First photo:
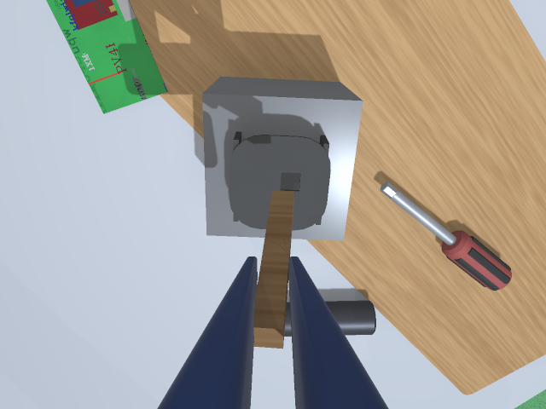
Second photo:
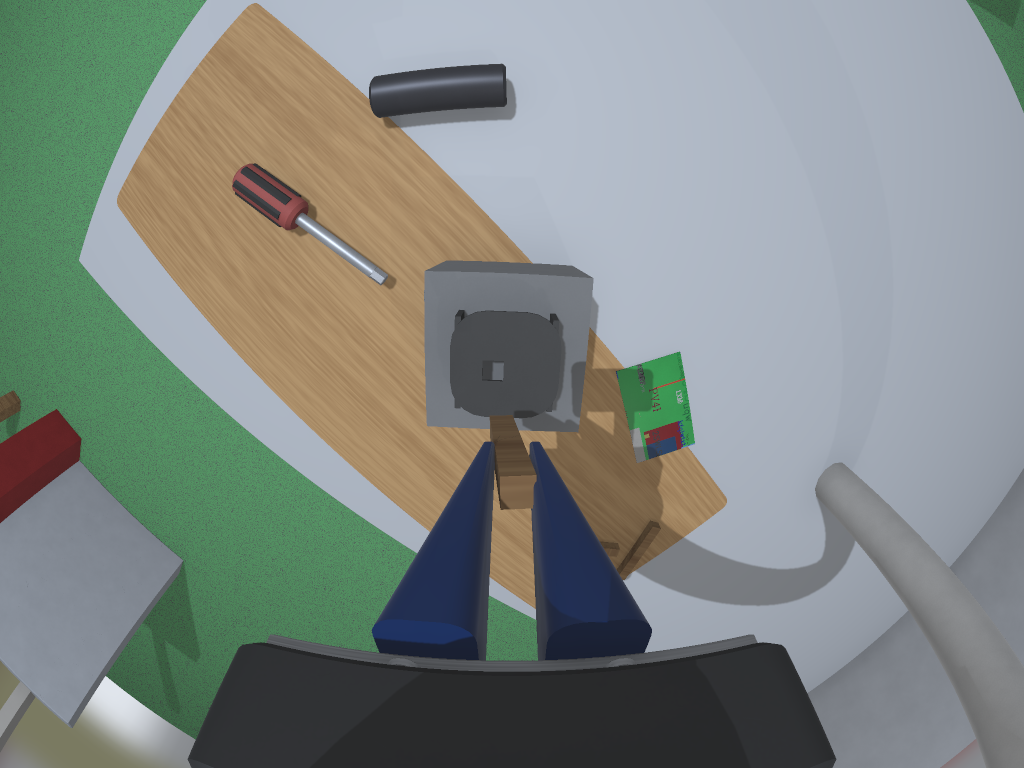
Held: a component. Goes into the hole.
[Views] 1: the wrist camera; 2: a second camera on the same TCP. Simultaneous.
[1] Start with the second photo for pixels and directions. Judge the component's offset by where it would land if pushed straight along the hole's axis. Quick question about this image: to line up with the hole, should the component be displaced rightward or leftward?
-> It should be displaced leftward.
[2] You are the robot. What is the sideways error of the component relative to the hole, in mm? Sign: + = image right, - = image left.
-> +5.9 mm
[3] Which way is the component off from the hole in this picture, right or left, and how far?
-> Right, 5.9 mm
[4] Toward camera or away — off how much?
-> 8.8 mm away from the camera.
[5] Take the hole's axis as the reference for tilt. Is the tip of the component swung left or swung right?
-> It's swung left.
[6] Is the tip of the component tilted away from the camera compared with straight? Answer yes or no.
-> yes
